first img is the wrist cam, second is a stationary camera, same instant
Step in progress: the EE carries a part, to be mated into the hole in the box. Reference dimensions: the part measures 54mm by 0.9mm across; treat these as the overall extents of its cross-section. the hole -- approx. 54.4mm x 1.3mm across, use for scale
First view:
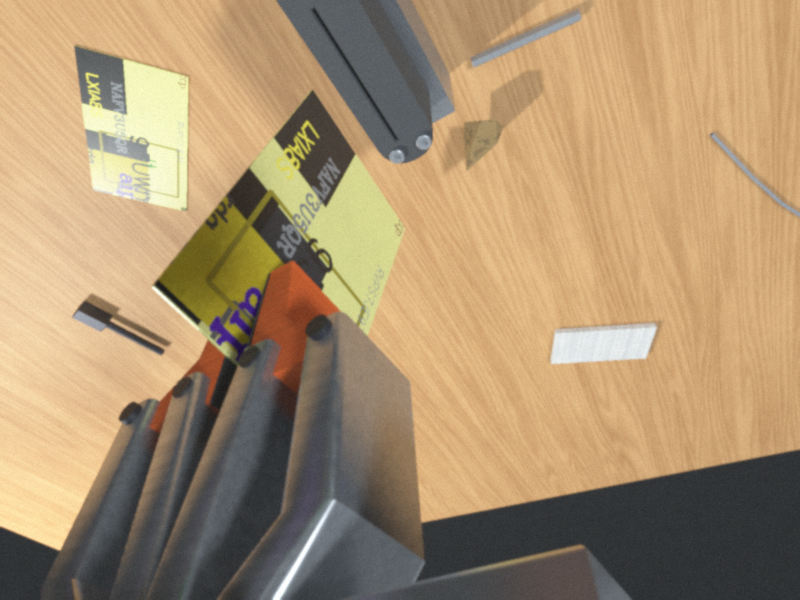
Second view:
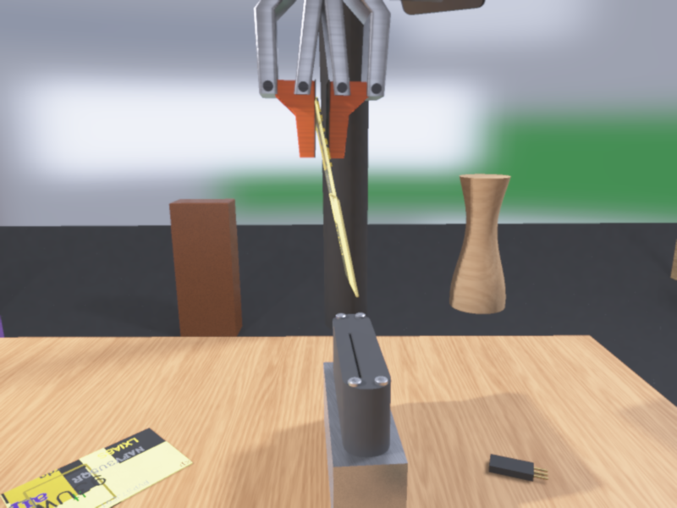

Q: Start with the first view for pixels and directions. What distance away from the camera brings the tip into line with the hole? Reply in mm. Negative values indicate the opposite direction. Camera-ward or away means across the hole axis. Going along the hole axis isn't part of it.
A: -10

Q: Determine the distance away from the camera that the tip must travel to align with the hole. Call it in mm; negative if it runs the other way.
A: -10
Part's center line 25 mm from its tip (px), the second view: (341,234)

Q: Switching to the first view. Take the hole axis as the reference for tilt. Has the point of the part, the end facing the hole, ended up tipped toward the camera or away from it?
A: Toward the camera

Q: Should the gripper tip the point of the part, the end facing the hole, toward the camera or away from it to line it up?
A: Away from it
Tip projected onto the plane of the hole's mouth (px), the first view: (368,108)
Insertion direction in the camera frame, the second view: [0.01, 0.97, 0.24]
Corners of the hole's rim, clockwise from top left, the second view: (348,333), (351,333), (361,376), (359,376)
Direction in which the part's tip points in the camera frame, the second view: [0.20, 0.97, 0.15]
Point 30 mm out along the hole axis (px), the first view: (352,117)
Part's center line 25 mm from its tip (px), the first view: (338,209)
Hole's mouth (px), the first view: (358,80)

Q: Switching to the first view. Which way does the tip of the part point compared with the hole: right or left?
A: Right
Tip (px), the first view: (361,164)
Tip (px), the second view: (351,284)
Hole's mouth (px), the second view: (354,353)
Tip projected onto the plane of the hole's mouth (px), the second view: (351,362)
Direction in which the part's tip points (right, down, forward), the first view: [0.22, -0.68, 0.70]

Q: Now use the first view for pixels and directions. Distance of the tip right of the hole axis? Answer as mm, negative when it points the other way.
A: +5

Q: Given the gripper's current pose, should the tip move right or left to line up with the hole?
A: Left

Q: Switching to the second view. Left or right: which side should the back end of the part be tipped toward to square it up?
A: Right

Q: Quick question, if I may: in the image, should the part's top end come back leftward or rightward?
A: It should come back 11.3° rightward.
